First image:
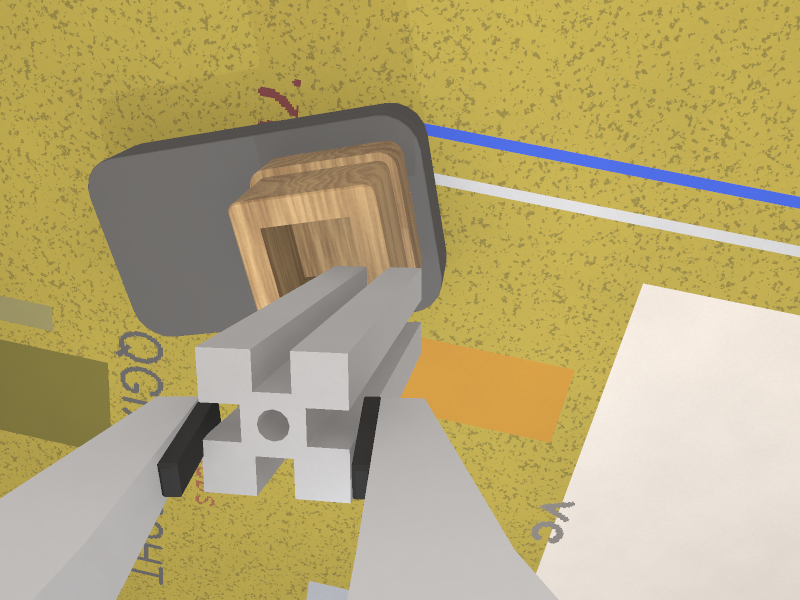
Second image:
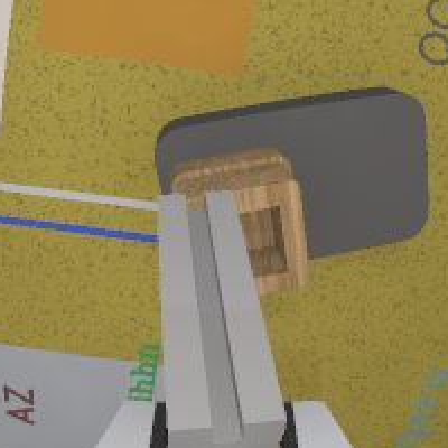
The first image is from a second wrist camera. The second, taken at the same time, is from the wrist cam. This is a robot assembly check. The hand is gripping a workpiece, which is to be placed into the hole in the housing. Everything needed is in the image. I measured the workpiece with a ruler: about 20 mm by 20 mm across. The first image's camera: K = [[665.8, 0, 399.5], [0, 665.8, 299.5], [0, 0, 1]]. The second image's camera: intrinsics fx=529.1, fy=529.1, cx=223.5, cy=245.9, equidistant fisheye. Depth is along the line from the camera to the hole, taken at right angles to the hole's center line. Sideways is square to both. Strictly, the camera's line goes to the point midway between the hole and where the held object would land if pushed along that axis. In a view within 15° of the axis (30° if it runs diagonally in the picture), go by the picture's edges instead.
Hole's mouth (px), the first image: (315,265)
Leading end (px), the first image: (378,309)
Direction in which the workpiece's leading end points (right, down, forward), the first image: [0.16, -0.20, 0.97]
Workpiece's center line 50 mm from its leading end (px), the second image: (214,366)
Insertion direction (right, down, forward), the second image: [-0.10, -0.40, 0.91]
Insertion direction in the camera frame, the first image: [0.13, -0.44, 0.89]
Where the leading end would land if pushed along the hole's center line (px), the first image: (380,303)
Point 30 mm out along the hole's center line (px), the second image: (265,297)
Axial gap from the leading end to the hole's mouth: 3.1 mm
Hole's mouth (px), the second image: (247,246)
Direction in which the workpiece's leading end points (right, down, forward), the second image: [-0.12, -0.62, 0.78]

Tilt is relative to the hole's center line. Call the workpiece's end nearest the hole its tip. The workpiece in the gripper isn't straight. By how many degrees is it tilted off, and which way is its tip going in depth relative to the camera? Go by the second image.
14.6°, tip toward the camera
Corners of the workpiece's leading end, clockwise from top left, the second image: (157,195), (232,190), (231,248), (162,253)

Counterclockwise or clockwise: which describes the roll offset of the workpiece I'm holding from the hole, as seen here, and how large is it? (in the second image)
Clockwise, 8.0°.

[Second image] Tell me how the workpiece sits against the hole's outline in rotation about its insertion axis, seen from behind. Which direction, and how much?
Clockwise, 8.0 degrees
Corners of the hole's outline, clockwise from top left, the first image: (260,228), (349,216), (368,302), (283,311)
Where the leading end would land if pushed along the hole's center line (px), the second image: (195,219)
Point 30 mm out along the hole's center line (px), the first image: (276,327)

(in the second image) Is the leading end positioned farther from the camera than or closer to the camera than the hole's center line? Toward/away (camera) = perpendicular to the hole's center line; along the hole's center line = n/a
Closer

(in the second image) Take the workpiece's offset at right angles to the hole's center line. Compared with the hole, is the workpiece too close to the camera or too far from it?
Too close
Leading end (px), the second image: (195,223)
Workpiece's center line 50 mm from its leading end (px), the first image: (318,375)

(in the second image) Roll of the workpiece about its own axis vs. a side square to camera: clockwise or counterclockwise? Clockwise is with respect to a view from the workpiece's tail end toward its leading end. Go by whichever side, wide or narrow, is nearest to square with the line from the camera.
Clockwise

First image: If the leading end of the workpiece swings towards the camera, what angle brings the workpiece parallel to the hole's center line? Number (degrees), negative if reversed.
12.6

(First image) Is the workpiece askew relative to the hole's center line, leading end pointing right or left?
Right

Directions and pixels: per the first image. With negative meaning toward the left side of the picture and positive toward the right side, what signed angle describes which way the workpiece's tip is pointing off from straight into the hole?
+7.7°
